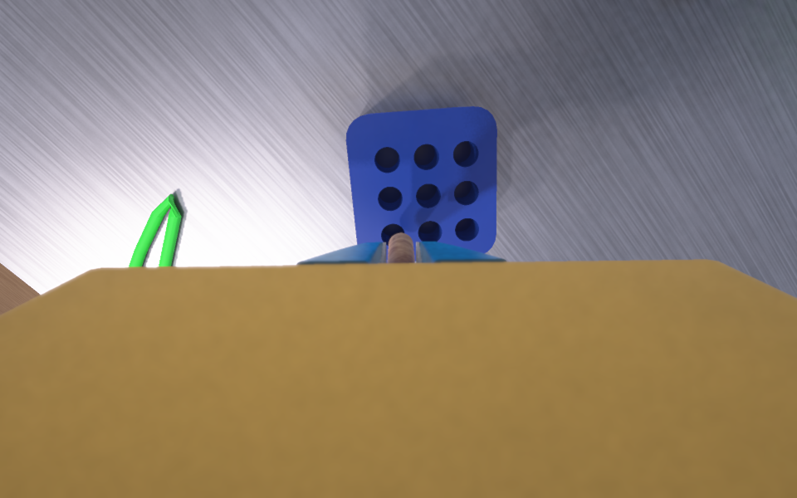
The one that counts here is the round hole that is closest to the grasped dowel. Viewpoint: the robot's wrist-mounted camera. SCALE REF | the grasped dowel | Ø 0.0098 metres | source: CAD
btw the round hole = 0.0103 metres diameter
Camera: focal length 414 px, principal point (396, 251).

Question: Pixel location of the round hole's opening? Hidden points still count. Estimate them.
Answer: (393, 235)

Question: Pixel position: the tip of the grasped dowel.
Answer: (401, 244)

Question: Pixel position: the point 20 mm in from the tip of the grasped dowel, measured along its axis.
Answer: (401, 262)

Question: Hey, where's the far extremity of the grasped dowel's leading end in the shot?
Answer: (402, 256)

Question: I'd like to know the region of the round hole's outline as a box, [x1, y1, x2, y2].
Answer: [381, 223, 405, 246]

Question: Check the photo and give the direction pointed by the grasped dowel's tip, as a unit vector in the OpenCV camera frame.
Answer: [0.01, -0.32, 0.95]

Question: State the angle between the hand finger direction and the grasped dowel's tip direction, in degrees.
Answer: 0 degrees

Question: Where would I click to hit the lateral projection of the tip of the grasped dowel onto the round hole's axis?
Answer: (393, 244)

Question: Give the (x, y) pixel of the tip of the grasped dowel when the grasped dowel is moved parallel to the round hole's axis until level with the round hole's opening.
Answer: (399, 235)

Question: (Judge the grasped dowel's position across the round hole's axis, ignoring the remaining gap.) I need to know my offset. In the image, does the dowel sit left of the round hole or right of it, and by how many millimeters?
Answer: Right of it, 2.9 mm

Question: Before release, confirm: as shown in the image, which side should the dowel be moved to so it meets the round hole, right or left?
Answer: Left
